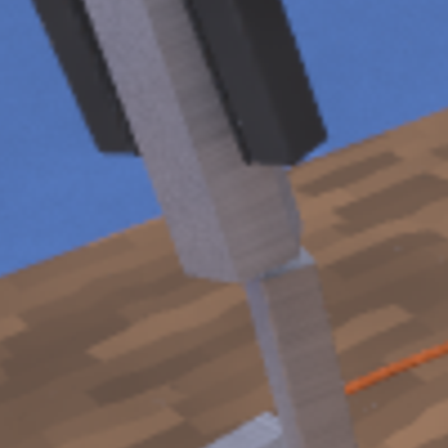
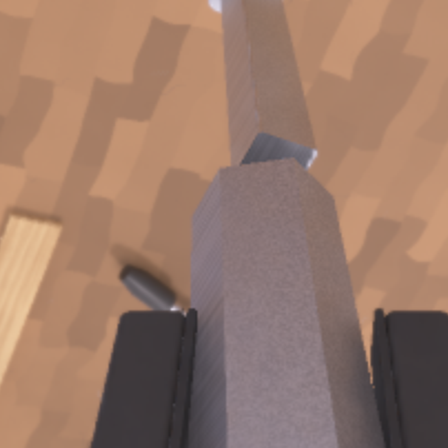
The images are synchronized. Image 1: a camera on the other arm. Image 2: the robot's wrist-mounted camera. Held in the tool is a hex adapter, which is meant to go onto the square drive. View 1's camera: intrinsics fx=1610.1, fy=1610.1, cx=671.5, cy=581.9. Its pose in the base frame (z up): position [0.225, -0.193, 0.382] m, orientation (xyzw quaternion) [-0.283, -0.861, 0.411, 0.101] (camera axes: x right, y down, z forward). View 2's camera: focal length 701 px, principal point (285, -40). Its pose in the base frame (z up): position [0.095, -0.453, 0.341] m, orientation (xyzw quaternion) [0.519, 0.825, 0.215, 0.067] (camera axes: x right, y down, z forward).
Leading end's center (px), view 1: (245, 249)
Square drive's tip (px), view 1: (276, 260)
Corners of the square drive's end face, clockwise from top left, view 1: (235, 258), (291, 239), (317, 261), (260, 281)
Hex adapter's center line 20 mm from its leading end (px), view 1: (205, 130)
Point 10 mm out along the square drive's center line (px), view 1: (262, 200)
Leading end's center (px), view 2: (262, 205)
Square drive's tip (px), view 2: (274, 165)
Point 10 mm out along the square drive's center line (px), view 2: (282, 219)
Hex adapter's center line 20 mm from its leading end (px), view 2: (275, 343)
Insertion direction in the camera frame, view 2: [-0.11, -0.42, 0.90]
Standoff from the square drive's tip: 3 mm
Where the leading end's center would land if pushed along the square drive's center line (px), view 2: (261, 188)
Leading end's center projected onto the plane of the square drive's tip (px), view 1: (250, 269)
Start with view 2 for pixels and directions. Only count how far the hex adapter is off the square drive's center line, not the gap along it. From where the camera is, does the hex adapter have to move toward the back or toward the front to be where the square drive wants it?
front
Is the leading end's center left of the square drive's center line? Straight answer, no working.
Yes
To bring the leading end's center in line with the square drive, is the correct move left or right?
Right
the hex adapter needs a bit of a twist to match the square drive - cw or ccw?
cw
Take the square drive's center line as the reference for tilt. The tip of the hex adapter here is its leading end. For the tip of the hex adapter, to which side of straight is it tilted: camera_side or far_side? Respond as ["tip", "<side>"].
["tip", "camera_side"]
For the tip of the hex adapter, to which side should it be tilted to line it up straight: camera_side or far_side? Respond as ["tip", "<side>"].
["tip", "far_side"]
